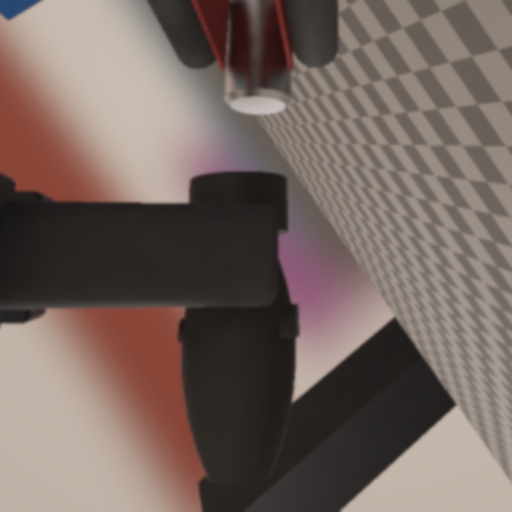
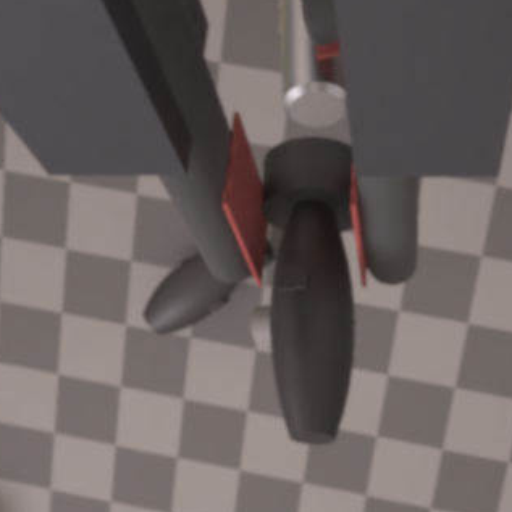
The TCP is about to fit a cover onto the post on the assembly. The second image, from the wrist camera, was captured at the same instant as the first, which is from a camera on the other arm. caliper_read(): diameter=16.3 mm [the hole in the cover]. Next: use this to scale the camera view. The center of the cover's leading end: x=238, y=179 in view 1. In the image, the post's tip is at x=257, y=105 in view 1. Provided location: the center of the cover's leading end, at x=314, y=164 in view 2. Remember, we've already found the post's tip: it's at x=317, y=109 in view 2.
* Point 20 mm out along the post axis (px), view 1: x=254, y=194
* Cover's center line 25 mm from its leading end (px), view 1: x=238, y=300
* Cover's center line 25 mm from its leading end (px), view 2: x=313, y=273
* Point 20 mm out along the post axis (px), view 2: x=321, y=186
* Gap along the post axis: 16.6 mm
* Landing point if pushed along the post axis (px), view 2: x=311, y=100
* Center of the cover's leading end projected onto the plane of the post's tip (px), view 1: x=241, y=106
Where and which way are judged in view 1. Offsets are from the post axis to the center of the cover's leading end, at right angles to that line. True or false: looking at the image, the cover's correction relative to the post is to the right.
True
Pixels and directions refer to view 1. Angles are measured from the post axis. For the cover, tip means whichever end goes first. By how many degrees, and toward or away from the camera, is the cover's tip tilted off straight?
3 degrees, toward the camera.
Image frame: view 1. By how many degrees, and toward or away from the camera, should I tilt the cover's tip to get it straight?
3 degrees, away from the camera.
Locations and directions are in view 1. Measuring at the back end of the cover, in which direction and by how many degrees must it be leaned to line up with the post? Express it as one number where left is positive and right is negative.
+3°
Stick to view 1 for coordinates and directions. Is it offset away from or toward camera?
Away
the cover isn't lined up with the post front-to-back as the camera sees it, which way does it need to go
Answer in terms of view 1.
forward, toward the camera
